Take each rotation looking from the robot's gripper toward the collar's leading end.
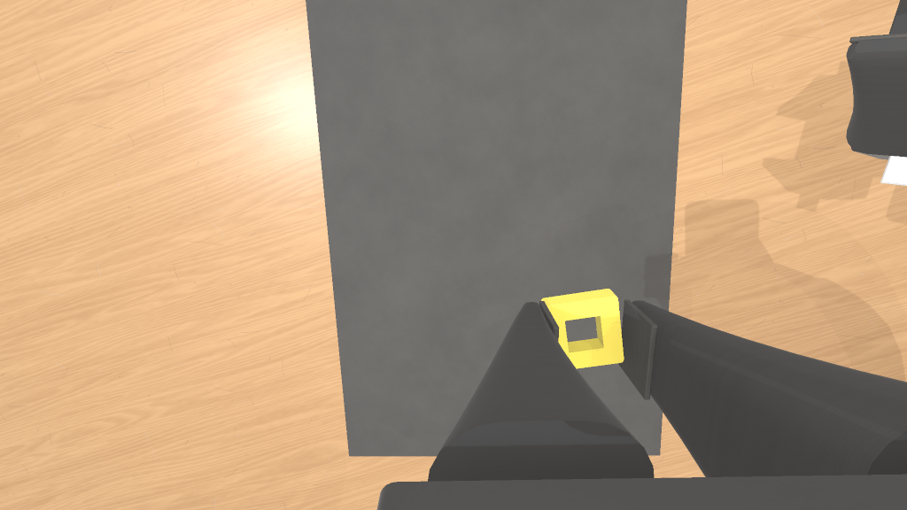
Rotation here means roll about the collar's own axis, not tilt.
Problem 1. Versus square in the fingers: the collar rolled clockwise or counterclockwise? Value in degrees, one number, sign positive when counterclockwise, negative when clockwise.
9
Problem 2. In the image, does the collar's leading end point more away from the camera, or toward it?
Away
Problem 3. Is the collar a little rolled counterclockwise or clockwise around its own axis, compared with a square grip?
Counterclockwise
